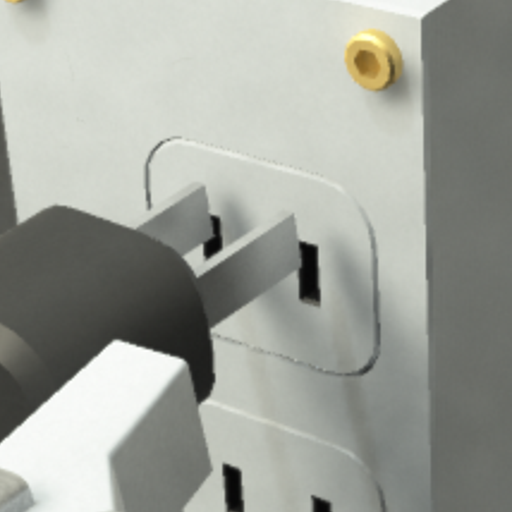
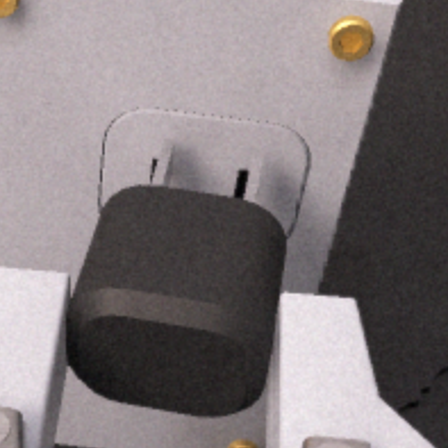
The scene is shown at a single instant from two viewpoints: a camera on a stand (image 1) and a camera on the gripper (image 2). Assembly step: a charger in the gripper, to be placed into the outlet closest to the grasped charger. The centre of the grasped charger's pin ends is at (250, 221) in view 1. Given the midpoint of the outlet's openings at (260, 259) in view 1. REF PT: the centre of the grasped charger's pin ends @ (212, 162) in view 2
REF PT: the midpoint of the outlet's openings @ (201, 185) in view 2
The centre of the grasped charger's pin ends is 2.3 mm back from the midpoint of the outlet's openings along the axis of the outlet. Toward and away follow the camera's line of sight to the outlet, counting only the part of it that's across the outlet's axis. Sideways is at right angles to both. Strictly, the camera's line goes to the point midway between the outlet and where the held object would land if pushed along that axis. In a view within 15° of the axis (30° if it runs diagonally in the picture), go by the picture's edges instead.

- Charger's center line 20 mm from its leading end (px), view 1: (115, 310)
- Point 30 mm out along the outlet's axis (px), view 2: (193, 324)
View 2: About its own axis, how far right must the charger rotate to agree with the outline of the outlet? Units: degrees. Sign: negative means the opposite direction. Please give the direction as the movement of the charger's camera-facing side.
3
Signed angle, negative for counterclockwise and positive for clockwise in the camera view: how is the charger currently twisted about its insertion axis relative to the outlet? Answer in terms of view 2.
-3°
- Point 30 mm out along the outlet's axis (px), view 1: (81, 390)
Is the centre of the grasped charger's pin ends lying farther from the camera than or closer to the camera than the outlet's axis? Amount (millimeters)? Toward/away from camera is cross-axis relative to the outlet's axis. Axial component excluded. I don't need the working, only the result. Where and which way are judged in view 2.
5.8 mm closer
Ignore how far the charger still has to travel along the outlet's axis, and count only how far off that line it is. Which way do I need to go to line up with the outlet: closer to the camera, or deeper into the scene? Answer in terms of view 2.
Deeper into the scene.
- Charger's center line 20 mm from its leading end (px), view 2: (189, 255)
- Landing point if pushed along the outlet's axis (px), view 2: (212, 153)
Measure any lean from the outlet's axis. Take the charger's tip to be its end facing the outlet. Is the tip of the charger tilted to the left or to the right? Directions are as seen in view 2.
The tip is tilted to the right.
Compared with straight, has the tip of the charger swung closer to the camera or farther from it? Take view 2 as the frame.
closer
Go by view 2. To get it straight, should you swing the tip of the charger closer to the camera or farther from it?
farther
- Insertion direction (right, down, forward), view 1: [0.60, -0.49, 0.63]
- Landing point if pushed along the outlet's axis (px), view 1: (263, 212)
